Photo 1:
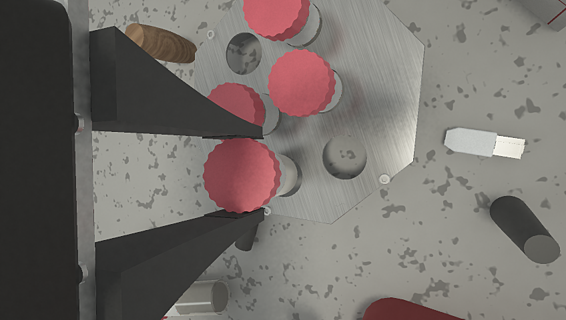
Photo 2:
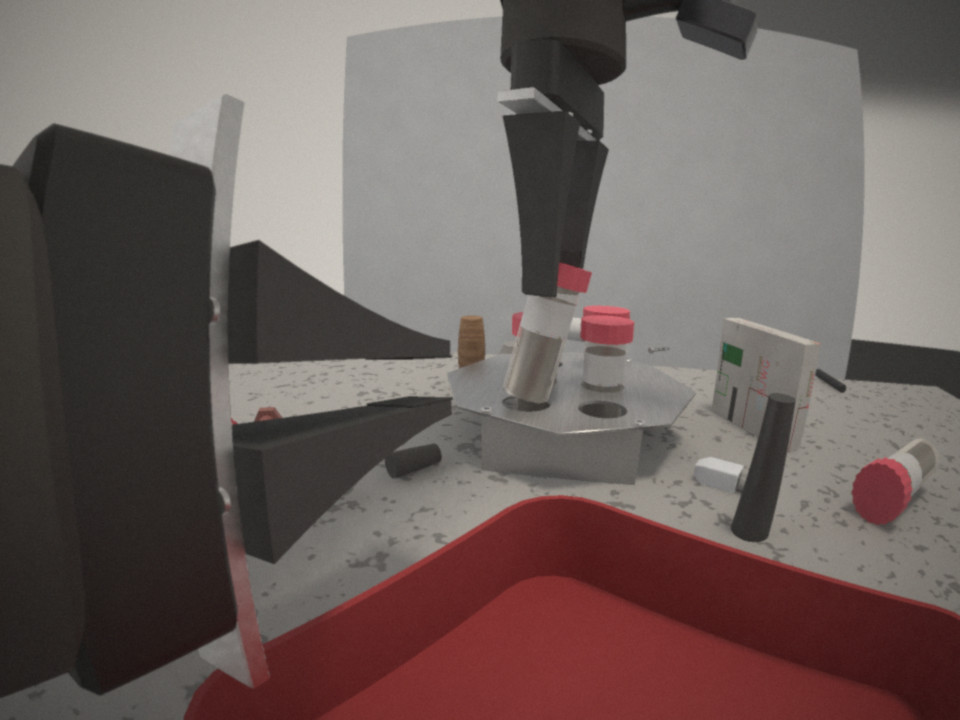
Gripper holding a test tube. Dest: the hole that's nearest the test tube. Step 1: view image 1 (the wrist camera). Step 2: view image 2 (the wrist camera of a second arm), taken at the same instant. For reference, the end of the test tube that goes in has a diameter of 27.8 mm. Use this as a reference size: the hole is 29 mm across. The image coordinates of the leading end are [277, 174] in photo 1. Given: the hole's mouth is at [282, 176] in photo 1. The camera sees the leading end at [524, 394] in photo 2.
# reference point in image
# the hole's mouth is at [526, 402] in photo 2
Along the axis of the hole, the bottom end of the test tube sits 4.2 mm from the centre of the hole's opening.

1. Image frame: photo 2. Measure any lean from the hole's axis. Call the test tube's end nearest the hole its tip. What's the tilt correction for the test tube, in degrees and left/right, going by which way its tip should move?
14° right

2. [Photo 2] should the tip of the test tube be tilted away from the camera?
yes

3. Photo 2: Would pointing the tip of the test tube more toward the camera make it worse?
Yes

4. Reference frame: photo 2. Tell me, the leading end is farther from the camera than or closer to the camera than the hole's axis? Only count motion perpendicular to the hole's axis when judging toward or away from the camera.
farther

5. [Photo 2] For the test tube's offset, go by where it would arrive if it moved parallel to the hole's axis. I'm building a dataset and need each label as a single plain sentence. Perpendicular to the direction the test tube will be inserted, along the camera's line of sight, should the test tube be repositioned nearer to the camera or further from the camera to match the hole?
It should be repositioned nearer to the camera.
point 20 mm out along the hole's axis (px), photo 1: [270, 180]
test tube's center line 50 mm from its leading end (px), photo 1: [256, 174]
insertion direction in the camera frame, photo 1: [0.40, -0.10, 0.91]
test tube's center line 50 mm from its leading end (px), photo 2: [548, 313]
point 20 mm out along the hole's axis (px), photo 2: [527, 370]
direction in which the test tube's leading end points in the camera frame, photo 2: [-0.25, 0.94, 0.24]
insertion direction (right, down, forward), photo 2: [-0.01, 0.97, 0.26]
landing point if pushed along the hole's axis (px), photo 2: [524, 401]
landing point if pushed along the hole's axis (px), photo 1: [280, 173]
